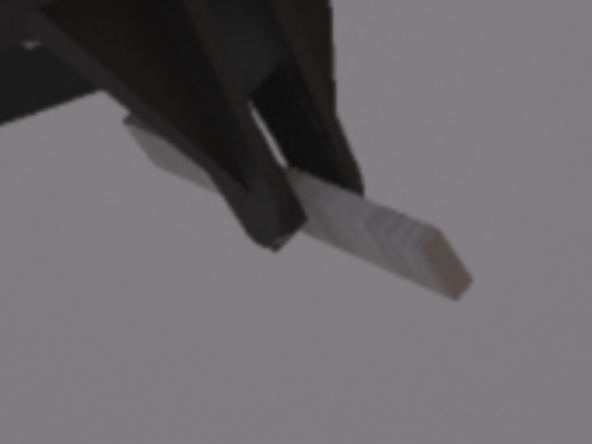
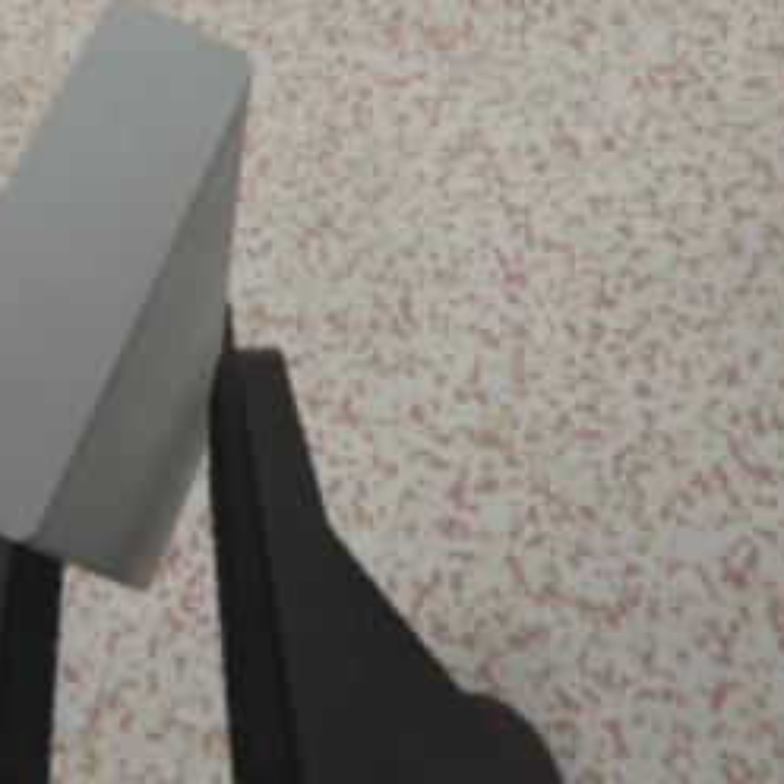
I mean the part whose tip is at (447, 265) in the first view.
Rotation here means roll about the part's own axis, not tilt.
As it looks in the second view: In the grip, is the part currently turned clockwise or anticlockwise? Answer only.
clockwise
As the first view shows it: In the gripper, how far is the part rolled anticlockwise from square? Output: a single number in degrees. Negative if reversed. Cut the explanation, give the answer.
28
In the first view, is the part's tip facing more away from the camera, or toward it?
toward
